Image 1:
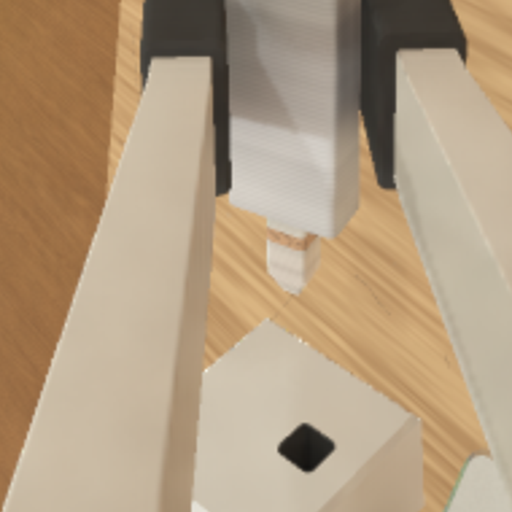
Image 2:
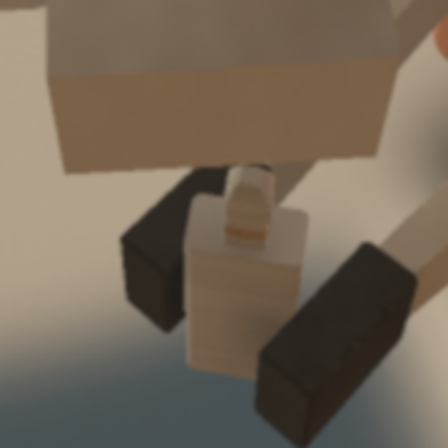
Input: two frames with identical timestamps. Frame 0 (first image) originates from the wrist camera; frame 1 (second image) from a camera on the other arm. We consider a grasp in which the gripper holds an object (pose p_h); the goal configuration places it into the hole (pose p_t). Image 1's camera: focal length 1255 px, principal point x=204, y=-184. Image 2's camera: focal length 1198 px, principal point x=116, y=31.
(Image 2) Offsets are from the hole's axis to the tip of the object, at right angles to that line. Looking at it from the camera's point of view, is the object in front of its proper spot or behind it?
front
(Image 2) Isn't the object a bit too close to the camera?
Yes
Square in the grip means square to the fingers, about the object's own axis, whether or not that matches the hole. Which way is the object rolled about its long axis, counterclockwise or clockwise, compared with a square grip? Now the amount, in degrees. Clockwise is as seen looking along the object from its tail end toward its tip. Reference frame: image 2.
32 degrees clockwise
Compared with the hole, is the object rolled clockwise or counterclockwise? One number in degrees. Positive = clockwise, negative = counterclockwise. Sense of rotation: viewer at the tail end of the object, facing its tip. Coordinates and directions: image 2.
-14
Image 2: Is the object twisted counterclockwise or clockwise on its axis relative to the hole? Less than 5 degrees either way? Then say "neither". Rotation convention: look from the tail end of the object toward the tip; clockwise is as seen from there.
counterclockwise
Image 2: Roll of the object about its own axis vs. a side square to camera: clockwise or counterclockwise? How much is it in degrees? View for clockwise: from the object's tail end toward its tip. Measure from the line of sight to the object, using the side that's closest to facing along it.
6 degrees counterclockwise
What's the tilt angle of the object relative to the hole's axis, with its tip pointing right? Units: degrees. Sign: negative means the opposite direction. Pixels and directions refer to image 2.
-1
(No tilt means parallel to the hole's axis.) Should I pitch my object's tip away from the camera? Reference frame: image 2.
No.
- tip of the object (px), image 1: x=294, y=287
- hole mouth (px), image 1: x=306, y=447
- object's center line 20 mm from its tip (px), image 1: x=293, y=138
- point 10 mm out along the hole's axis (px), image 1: x=301, y=386
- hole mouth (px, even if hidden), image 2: x=268, y=39
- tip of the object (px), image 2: x=250, y=174
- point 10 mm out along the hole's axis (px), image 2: x=263, y=97
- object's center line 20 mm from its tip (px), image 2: x=245, y=265
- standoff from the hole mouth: 24.2 mm
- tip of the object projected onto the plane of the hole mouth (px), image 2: x=260, y=48
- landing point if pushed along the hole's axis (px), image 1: x=306, y=439
